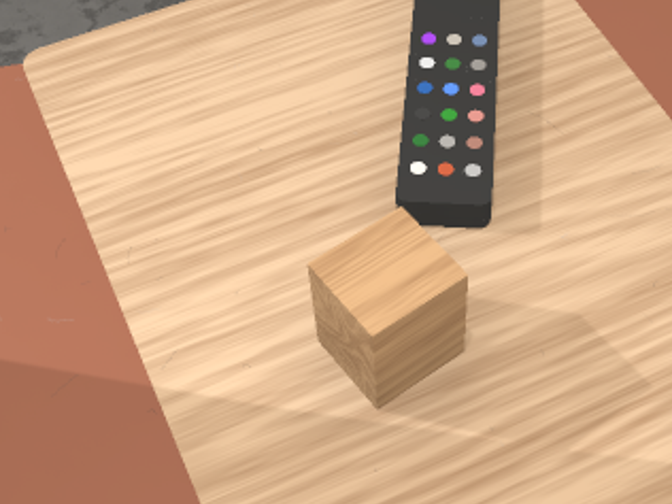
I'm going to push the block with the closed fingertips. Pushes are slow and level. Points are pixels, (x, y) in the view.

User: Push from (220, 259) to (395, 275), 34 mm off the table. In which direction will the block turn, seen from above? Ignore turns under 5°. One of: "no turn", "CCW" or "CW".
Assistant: CW

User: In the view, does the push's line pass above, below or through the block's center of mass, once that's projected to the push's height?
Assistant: Above it

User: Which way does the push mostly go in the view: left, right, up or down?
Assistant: right
